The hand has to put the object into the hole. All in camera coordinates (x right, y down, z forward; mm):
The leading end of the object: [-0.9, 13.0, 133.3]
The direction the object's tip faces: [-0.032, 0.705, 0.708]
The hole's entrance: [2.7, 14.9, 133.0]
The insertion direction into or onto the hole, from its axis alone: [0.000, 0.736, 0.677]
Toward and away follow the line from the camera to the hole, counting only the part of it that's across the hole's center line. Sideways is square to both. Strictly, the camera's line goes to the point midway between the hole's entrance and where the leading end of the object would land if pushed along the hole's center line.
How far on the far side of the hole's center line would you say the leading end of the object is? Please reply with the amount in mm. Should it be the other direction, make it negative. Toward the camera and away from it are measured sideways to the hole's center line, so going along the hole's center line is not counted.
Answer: 1.5
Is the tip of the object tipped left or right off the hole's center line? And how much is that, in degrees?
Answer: left, 2 deg
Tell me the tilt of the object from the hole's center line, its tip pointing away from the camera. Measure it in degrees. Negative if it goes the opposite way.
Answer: 2
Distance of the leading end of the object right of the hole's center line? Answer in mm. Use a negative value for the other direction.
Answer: -3.6
